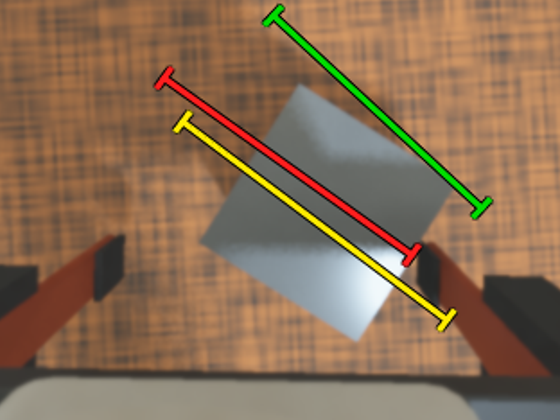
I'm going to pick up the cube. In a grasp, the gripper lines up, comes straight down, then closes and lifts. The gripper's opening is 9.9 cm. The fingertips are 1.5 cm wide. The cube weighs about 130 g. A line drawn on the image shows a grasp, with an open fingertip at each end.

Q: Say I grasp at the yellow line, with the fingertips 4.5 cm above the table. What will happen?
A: It's held firmly, and lifts cleanly.
